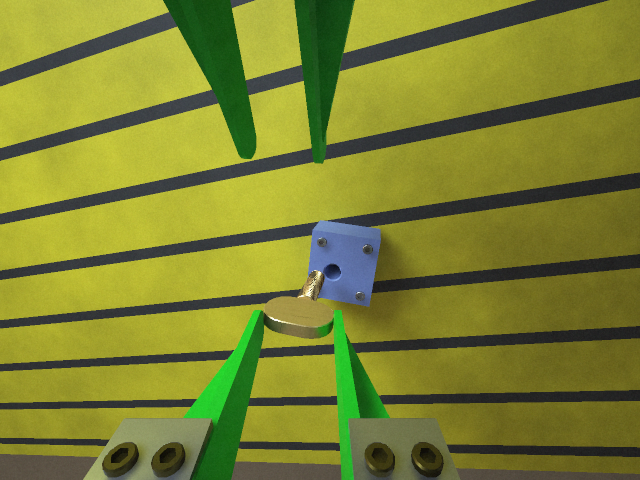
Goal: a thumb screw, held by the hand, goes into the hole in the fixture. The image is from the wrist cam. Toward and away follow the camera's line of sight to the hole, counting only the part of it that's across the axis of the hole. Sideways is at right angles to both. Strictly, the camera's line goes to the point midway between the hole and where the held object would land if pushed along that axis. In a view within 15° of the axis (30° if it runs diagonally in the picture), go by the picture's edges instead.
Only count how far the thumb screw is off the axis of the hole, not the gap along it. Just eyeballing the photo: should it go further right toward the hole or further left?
It should go further right.
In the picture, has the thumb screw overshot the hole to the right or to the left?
It has overshot to the left.
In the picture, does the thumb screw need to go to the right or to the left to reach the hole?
It needs to go to the right.
